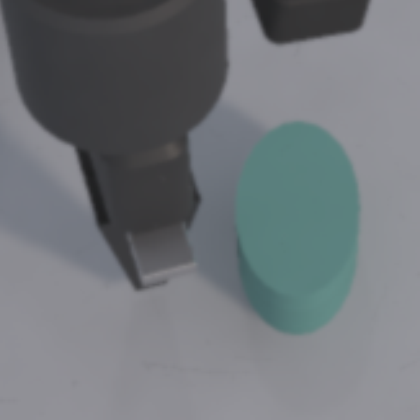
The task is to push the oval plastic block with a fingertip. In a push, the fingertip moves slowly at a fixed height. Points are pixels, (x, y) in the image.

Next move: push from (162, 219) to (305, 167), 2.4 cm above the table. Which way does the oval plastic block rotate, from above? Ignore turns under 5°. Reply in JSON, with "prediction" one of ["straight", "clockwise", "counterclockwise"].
{"prediction": "clockwise"}
